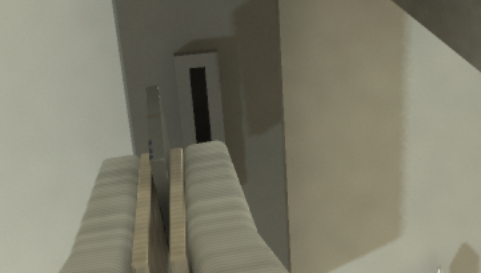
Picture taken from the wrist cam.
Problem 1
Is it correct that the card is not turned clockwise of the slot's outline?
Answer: Yes
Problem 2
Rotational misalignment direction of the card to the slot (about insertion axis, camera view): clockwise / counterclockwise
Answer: counterclockwise
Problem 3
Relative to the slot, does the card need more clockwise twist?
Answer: Yes.
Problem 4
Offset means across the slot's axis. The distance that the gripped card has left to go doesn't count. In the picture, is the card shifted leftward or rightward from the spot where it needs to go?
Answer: It's shifted leftward.
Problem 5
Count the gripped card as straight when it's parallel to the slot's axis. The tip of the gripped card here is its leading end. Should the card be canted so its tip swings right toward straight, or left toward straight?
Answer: Right
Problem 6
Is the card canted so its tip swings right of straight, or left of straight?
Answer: Left
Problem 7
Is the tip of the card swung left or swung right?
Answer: It's swung left.
